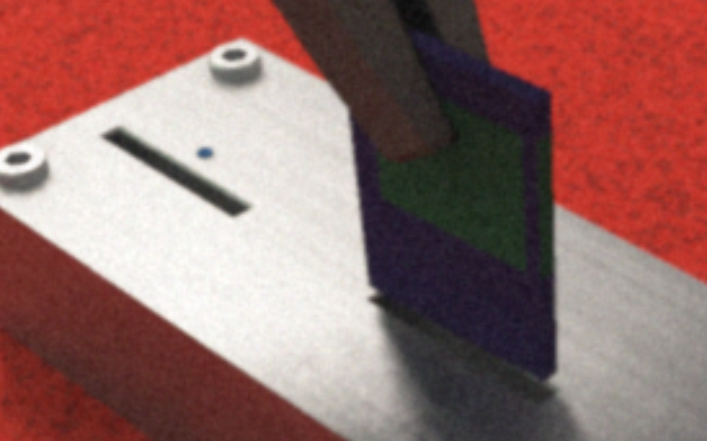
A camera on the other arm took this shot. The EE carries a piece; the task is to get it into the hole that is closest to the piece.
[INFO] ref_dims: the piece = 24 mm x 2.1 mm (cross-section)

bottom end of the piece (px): (460, 329)
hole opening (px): (460, 342)
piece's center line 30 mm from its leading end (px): (442, 68)
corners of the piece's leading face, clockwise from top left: (368, 287), (382, 277), (557, 373), (543, 384)
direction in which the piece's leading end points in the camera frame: [0.03, 0.68, 0.73]
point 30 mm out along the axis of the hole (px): (447, 78)
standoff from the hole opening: 1.8 mm
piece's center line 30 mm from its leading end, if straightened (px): (447, 61)
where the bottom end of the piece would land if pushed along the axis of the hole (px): (461, 343)
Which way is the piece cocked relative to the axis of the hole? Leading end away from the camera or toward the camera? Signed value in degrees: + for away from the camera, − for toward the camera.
2
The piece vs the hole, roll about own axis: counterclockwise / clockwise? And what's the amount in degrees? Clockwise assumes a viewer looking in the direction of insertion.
counterclockwise, 3°
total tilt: 2°
